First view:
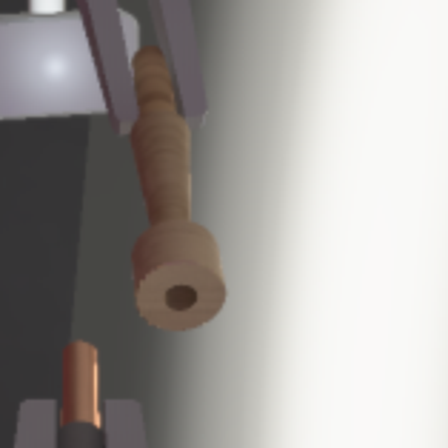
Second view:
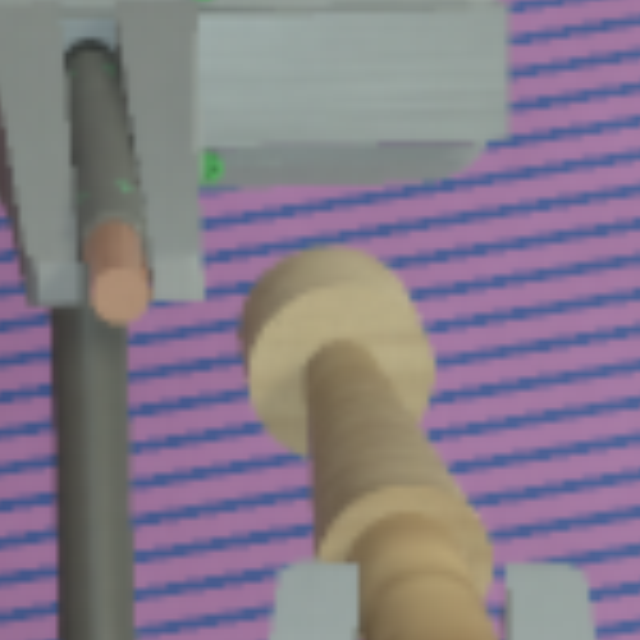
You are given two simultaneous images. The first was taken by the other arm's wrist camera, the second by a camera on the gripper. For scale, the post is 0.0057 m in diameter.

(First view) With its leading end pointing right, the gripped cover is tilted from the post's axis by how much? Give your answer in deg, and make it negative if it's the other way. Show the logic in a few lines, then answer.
Leading end at [180, 297]
50 mm back along its center line: [161, 148]
If it were straight, that would be at [162, 156]
The difference has a component of 1.2 px left
At about 4.67 px/mm, that's 1.2 / 4.67 = 0.3 mm
Its rear end leans asin(0.3 / 50) = 0° that way
=> 0

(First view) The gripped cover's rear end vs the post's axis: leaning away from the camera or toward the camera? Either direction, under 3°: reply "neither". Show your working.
Leading end at [180, 297]
50 mm back along its center line: [161, 148]
If it were straight, that would be at [162, 156]
The difference has a component of 8.1 px toward the camera
At about 4.05 px/mm, that's 8.1 / 4.05 = 2.0 mm
Its rear end leans asin(2.0 / 50) = 2° that way, so its leading end points away from the camera
=> neither

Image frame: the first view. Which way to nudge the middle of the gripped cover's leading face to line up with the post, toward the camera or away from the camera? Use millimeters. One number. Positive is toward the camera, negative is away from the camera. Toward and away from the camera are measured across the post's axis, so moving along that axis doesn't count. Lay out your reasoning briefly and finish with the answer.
The first view: leading end at [180, 297], post at [79, 354]
The second view: leading end at [327, 331], post at [120, 296]
Let g be the gap along the axis, d the offset away from the first view's camera, and s the offset to the right in the first view
s ≈ 18.4 mm
In the first view it looks 10.0 mm out along the axis: 0.65 g - 0.76 d + 0.06 s = 10.0
In the second view it looks 5.6 mm out along the axis: 0.26 g - 0.95 d + 0.18 s = 5.6
Solving: g = 16.0 mm, d = 2.0 mm
=> 2.0
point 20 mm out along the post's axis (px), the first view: [78, 283]
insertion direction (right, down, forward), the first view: [0.00, 0.62, -0.78]
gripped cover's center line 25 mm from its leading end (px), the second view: [357, 424]
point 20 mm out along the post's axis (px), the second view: [128, 353]
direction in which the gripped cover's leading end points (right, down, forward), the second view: [-0.12, -0.35, 0.93]
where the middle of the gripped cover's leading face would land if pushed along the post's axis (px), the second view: [308, 285]
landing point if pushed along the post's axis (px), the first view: [188, 356]
